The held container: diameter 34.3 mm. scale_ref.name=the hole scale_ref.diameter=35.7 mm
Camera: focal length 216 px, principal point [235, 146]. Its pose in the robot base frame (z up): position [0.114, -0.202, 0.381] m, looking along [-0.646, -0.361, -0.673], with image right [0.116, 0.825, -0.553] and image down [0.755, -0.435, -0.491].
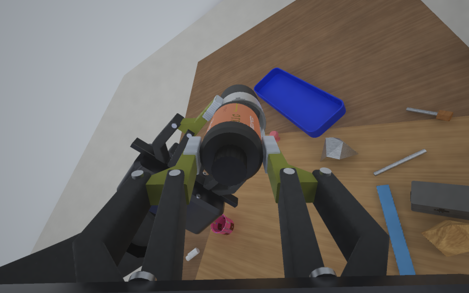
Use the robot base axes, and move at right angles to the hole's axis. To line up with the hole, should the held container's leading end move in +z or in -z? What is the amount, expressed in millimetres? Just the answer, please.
-z, 6 mm

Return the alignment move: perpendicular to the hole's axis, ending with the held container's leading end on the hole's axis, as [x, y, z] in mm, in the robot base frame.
[2.4, 0.8, -6.5]

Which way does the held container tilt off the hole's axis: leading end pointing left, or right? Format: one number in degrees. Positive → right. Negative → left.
4

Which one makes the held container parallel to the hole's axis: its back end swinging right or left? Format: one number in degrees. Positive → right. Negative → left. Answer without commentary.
4

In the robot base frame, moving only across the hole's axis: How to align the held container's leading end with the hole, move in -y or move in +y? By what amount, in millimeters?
+y, 1 mm

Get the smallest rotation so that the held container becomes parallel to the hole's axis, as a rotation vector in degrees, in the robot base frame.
[-2, 2, 3]

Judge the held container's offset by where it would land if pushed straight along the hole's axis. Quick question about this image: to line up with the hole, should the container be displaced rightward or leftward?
It should be displaced rightward.

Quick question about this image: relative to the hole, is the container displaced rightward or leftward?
It's displaced leftward.

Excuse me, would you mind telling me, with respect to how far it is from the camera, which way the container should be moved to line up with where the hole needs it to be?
Farther from the camera

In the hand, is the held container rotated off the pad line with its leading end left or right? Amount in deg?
Right, 4°
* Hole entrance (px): [241, 124]
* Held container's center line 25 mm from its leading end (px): [233, 137]
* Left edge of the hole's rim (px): [218, 126]
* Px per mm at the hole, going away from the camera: 1.2
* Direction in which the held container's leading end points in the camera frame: [0.05, -0.46, 0.89]
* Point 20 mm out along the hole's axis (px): [242, 135]
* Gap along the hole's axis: 10 mm
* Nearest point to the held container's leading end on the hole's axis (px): [241, 129]
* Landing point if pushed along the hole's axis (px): [235, 118]
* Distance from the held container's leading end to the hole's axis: 7 mm
